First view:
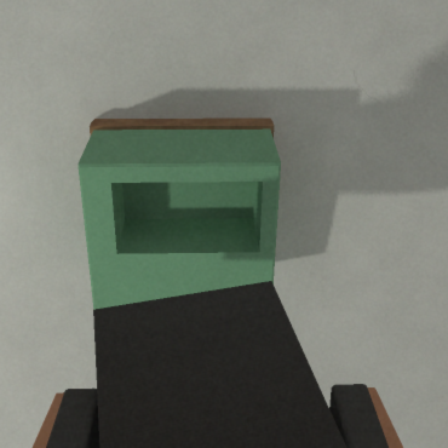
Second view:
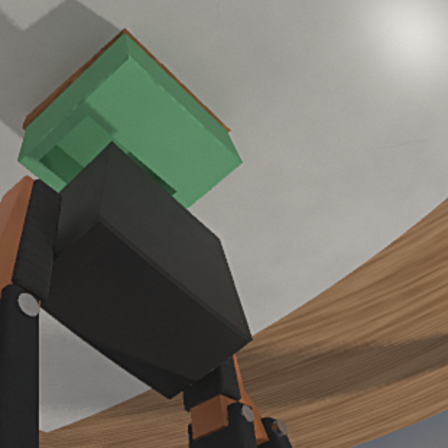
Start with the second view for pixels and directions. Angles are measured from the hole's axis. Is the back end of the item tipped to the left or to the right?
left
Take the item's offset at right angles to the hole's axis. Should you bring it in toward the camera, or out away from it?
Out away from it
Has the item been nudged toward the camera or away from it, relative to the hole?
Toward it
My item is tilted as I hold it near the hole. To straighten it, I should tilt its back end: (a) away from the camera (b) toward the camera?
a
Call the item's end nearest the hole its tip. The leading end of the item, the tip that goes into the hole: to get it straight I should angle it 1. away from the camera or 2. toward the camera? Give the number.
2
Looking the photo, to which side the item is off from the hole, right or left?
Right
